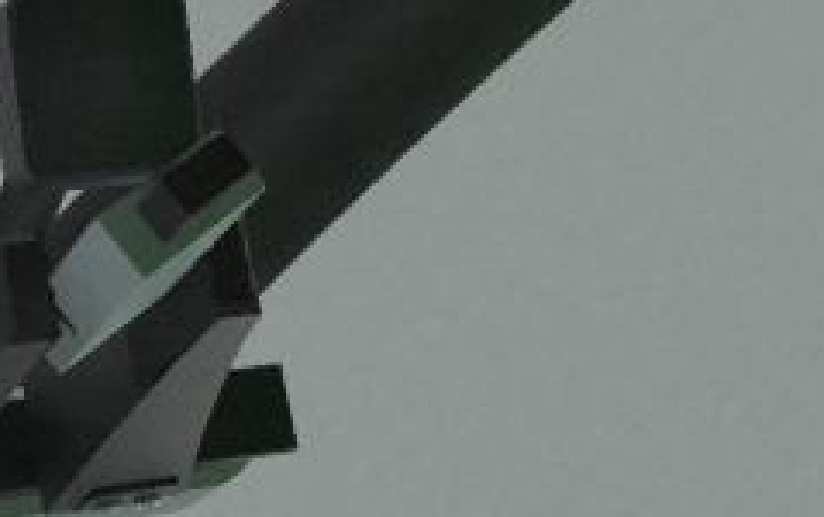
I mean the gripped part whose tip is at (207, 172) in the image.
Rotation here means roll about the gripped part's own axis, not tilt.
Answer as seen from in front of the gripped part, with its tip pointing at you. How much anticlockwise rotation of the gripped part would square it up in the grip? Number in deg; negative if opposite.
-29
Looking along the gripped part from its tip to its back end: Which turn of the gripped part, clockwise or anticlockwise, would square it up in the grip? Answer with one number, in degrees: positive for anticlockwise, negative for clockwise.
-29
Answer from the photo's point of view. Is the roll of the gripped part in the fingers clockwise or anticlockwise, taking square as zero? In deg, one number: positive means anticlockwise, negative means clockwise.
29
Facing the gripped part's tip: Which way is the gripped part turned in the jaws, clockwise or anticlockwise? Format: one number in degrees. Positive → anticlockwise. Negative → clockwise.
29
